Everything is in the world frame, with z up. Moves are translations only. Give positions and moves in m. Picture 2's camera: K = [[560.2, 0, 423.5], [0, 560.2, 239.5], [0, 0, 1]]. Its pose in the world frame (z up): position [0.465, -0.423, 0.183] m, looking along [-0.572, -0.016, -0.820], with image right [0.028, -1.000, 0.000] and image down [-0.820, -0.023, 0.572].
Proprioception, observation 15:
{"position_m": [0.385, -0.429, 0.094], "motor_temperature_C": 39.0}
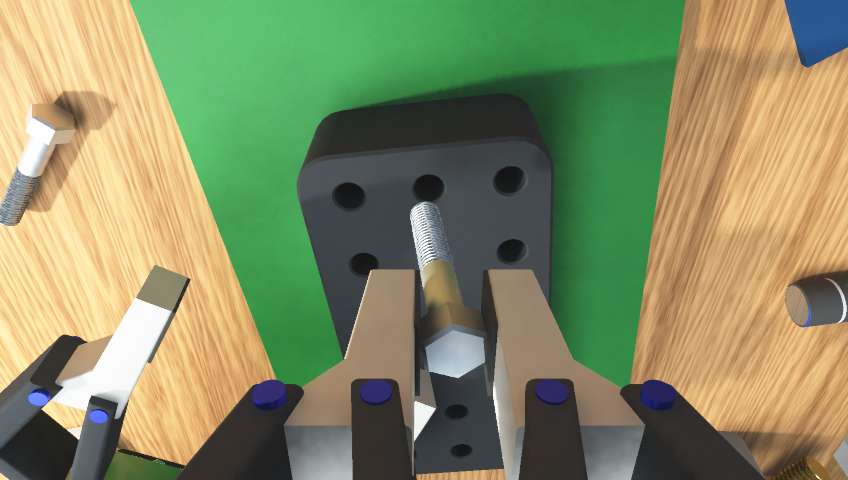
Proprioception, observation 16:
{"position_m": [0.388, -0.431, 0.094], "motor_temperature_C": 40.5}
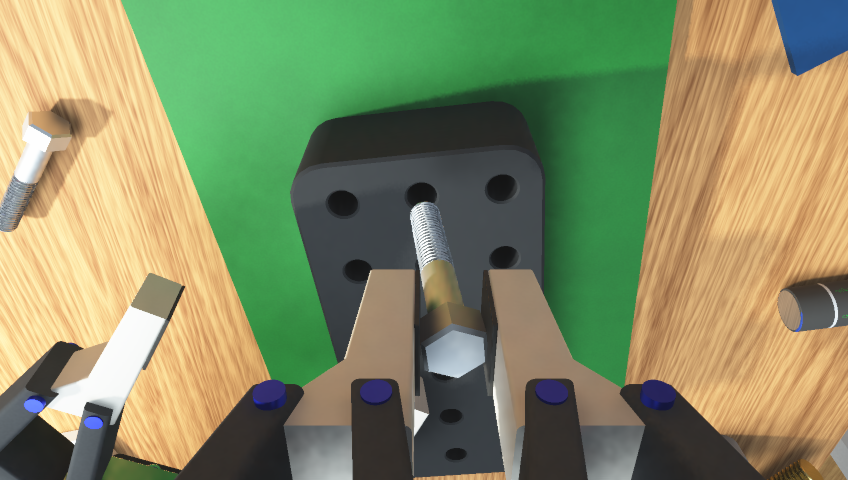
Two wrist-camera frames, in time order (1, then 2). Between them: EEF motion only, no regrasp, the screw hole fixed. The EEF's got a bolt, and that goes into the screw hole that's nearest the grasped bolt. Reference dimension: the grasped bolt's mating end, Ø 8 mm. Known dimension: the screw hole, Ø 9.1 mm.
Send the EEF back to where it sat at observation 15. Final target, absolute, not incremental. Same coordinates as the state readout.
[0.385, -0.429, 0.094]
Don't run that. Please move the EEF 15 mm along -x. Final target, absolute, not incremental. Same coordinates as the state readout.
[0.373, -0.431, 0.094]
